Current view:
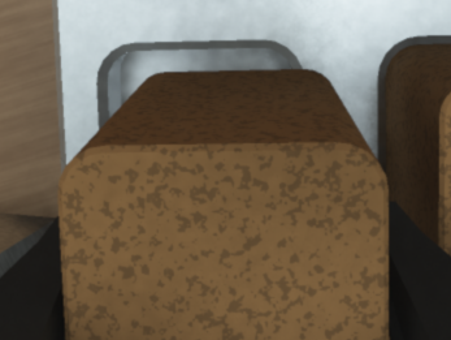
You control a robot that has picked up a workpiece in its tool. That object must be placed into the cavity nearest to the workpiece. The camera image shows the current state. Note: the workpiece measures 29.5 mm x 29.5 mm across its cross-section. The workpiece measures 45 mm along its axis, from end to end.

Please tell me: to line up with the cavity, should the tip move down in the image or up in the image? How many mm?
Up, 0.8 mm
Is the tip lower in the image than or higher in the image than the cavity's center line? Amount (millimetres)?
Lower, 0.8 mm
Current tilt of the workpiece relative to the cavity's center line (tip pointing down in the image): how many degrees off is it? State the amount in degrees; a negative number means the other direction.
-1
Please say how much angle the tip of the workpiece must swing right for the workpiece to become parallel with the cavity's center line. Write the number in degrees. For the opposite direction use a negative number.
0
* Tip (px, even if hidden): (236, 167)
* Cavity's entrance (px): (201, 144)
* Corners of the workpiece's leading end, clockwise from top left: (138, 75), (331, 71), (333, 258), (146, 259)
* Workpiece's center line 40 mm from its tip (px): (225, 282)
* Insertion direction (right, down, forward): [0.07, -0.12, 0.99]
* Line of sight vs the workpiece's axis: 16°
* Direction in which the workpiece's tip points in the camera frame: [0.07, -0.13, 0.99]
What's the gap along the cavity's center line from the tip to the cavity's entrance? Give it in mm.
Unclear from nearly end-on: probably 1 to 15 mm. A side view would help.
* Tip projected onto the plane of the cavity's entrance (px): (238, 149)
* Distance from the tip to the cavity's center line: 6.2 mm
